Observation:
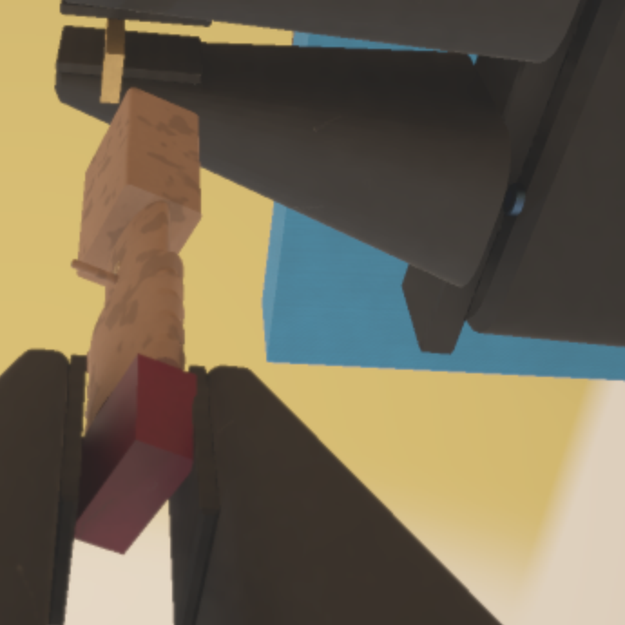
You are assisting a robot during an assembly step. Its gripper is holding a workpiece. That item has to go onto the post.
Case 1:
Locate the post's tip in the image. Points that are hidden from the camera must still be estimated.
[112, 78]

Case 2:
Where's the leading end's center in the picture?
[140, 145]

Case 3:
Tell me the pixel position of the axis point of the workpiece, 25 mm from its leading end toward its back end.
[136, 263]

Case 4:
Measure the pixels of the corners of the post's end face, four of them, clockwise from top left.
[105, 53], [124, 55], [118, 103], [100, 101]

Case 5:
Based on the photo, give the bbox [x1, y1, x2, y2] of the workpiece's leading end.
[83, 84, 200, 200]

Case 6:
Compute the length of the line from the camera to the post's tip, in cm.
16.6 cm

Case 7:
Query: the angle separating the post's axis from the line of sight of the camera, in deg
22

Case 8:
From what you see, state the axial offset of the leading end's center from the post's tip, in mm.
19

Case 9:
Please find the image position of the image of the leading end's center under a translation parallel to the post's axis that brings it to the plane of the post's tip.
[140, 86]

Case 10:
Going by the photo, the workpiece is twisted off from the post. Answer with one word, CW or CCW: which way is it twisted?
CW

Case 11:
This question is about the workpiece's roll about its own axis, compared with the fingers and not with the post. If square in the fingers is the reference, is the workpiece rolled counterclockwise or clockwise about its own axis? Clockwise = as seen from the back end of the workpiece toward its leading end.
Clockwise

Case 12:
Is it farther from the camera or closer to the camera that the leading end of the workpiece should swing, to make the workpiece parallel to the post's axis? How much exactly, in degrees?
6° farther

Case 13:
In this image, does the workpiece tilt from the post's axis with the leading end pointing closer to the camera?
Yes

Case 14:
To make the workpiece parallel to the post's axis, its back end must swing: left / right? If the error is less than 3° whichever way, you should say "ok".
ok

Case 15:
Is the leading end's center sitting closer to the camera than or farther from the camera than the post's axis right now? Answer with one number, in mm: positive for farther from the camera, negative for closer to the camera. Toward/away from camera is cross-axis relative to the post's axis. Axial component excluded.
1

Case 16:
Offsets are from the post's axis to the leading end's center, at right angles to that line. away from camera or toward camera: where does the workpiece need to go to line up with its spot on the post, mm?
toward camera, 1 mm

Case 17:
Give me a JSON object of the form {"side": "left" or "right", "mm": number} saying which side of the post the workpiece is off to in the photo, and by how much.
{"side": "right", "mm": 4}

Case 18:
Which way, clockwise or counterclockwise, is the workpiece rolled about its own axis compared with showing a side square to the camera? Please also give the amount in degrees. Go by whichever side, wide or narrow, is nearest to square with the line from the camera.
25° clockwise
